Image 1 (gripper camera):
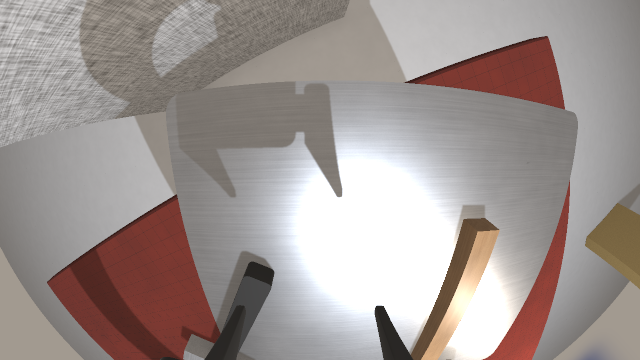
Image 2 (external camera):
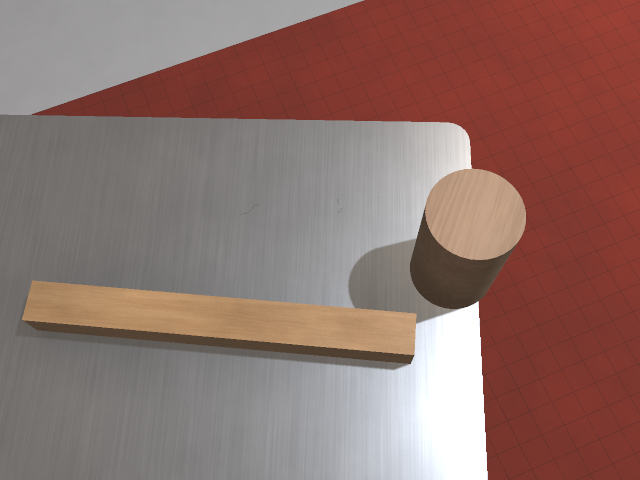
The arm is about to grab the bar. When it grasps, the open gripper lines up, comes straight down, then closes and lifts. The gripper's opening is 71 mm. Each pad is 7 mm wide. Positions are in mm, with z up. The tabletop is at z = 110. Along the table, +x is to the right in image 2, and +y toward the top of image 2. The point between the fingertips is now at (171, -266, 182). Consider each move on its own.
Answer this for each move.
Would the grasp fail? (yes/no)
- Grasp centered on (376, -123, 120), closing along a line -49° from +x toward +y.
yes
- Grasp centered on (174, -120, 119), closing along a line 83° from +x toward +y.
no
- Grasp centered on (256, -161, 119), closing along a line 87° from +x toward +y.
yes
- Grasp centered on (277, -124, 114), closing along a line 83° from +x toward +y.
no
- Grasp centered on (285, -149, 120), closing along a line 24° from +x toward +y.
yes
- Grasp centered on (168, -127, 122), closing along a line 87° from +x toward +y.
no
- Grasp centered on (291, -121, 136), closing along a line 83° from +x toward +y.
yes
